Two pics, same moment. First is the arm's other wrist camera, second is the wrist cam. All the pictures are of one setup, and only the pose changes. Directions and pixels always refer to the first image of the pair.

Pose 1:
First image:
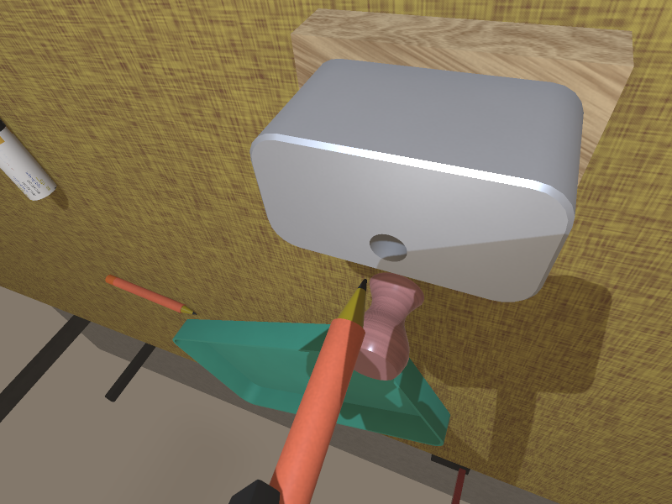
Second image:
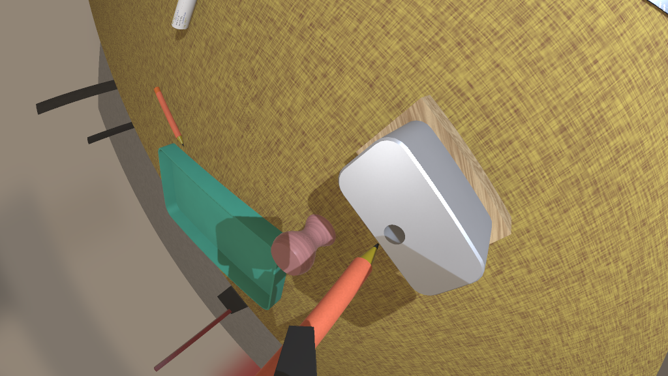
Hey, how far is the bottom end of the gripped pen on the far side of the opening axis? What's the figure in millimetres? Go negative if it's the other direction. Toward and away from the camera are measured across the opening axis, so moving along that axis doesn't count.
2.9
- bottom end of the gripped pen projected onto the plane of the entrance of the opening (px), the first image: x=378, y=250
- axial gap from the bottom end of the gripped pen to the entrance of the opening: 11.1 mm

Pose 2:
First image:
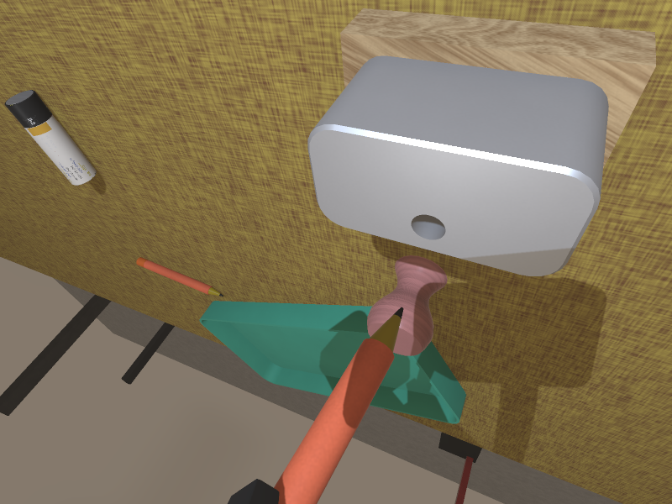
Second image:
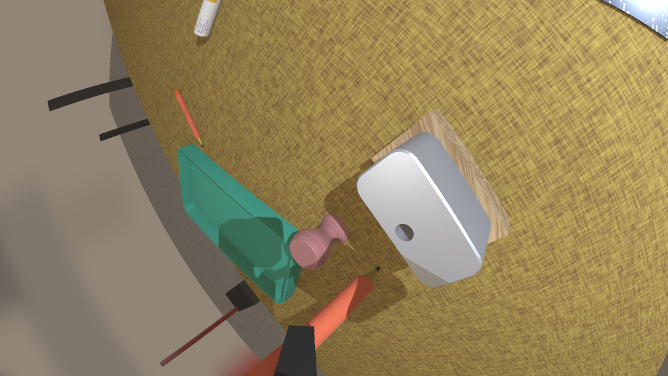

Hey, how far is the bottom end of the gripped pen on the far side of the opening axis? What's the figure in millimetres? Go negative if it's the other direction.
1.5
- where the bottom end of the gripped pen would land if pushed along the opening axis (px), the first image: x=432, y=232
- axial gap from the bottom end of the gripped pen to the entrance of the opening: 30.5 mm

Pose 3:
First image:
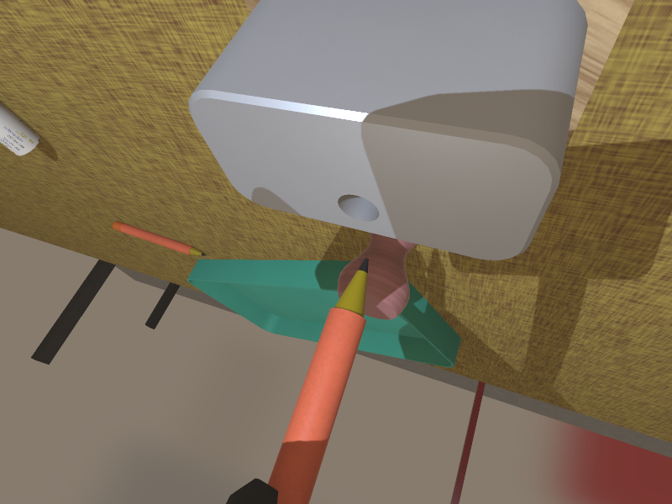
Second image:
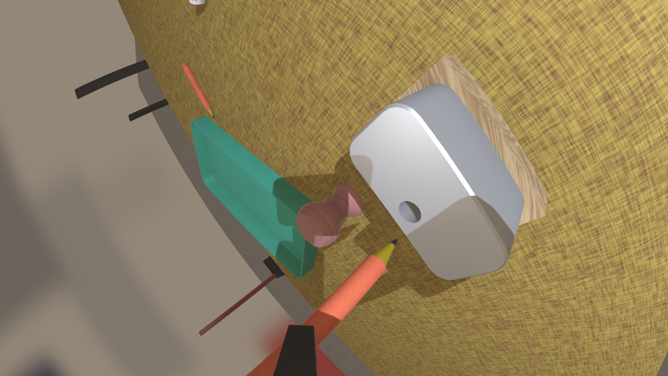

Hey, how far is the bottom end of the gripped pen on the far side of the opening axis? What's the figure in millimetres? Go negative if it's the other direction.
3.5
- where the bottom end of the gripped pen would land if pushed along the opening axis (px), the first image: x=380, y=224
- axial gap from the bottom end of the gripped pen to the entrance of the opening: 10.8 mm
